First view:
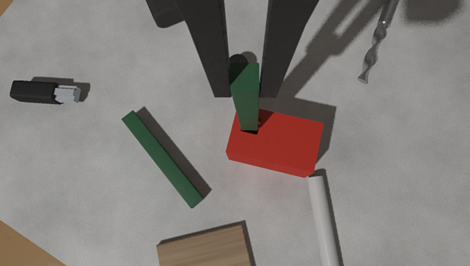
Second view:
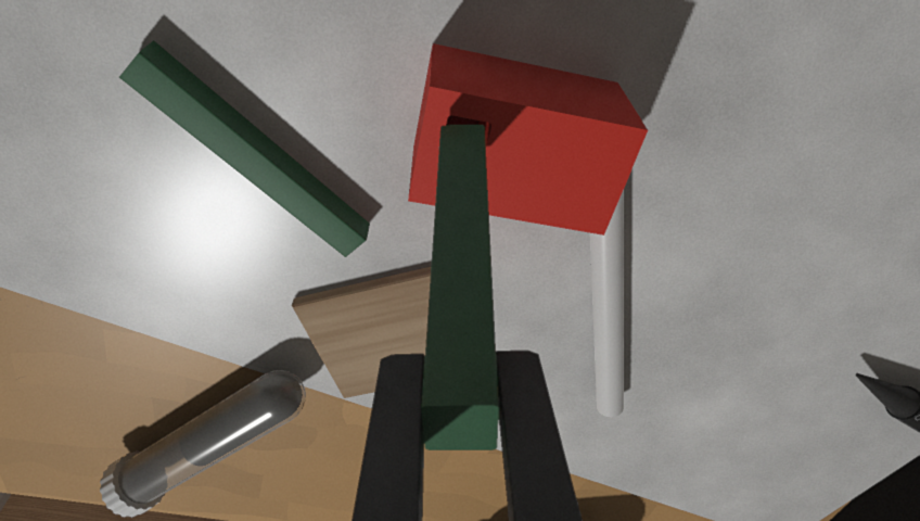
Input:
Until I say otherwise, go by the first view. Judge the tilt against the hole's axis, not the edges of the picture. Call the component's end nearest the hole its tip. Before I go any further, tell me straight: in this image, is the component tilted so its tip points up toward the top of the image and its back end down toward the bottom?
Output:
Yes
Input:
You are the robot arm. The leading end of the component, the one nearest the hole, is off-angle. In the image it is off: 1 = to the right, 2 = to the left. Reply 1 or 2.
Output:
1
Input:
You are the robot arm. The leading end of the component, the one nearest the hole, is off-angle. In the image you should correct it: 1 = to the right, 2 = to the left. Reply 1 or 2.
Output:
2
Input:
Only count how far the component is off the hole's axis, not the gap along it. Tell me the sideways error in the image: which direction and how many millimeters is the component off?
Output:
Left, 1 mm
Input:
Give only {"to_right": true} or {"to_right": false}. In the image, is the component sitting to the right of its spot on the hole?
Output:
{"to_right": false}
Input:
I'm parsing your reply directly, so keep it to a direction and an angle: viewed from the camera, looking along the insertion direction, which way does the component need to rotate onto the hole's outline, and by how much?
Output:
clockwise 13°
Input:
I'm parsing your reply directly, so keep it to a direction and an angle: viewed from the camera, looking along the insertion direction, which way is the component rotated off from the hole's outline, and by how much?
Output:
counterclockwise 13°
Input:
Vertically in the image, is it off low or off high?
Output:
High
